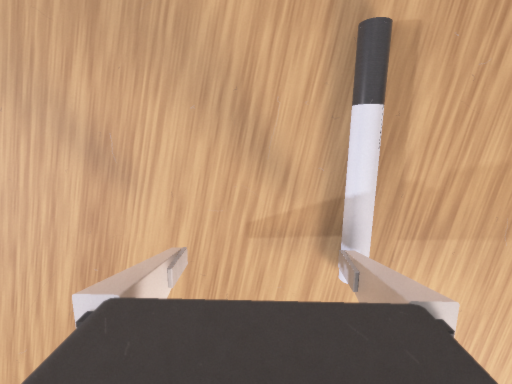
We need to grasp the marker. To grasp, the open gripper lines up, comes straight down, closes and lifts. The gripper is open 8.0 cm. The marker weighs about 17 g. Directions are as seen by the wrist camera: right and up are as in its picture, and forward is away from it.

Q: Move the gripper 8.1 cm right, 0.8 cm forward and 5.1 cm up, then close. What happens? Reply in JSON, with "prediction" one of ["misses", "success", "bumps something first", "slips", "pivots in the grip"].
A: {"prediction": "success"}
